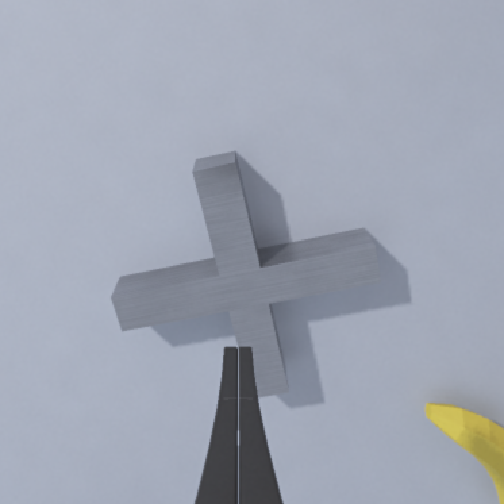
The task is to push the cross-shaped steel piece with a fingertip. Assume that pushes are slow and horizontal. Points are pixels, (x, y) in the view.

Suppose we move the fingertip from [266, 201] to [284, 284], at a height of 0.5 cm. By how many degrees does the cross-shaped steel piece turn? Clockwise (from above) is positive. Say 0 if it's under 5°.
22
